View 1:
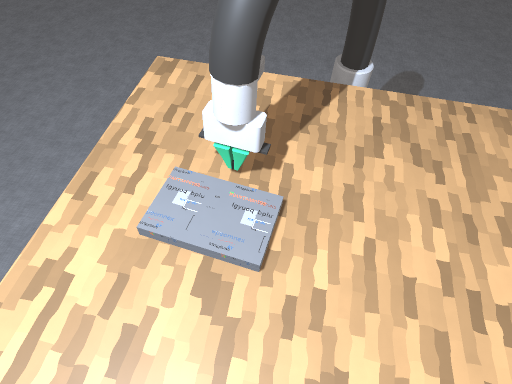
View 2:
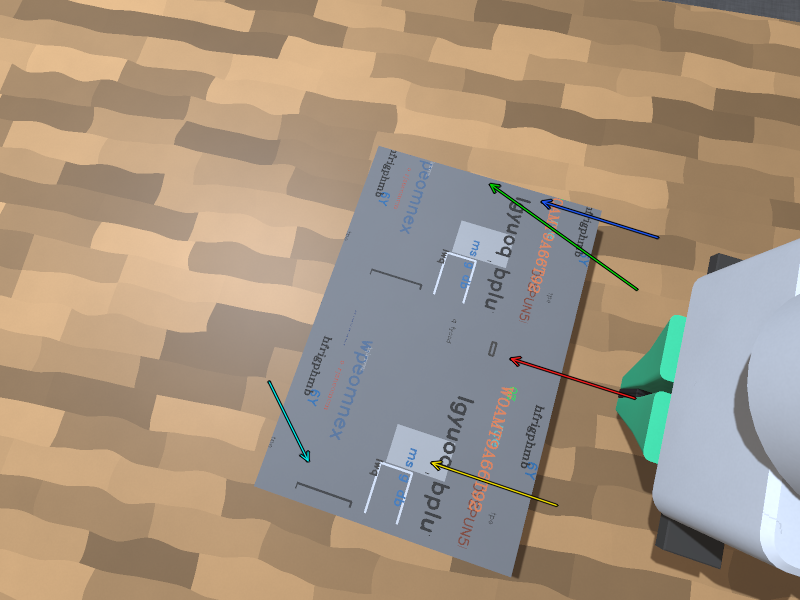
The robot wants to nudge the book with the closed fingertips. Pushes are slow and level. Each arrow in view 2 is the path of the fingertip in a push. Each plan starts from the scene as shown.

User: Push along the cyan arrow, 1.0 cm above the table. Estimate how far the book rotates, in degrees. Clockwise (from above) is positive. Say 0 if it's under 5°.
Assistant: -15

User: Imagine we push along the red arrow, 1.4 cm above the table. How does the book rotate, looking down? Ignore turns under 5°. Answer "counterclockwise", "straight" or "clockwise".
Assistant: straight
